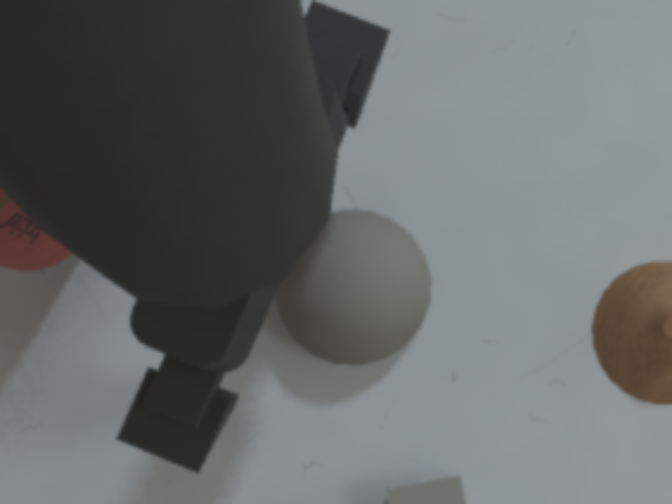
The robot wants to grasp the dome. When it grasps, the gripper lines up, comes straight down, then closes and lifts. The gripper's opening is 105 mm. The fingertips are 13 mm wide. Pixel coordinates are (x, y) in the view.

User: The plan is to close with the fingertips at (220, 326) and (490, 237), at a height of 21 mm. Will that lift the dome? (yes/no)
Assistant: no
